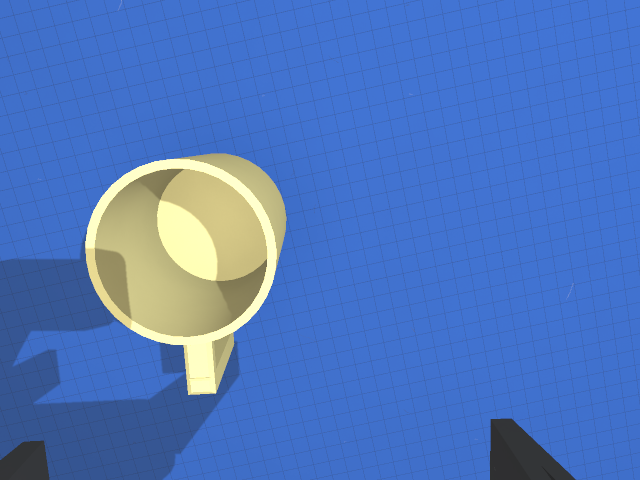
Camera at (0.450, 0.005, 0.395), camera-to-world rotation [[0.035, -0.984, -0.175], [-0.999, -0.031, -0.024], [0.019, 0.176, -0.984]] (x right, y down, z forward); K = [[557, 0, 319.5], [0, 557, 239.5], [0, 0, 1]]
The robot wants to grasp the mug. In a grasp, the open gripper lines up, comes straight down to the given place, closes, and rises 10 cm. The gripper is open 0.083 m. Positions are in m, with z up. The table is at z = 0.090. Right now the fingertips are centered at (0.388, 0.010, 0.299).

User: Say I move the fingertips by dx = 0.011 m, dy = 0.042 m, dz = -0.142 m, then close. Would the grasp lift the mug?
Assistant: Yes

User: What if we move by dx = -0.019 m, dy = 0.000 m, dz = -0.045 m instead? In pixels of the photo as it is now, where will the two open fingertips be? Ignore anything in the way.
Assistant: (128, 448) and (431, 433)

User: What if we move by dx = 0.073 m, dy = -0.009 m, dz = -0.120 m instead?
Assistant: (209, 116) and (428, 106)

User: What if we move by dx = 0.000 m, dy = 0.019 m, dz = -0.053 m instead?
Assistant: (66, 368) and (362, 354)

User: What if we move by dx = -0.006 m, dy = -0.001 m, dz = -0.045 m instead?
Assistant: (130, 401) and (438, 387)

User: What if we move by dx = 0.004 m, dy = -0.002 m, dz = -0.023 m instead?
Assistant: (106, 407) and (468, 390)

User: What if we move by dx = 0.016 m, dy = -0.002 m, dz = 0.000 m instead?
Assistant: (54, 402) and (507, 381)
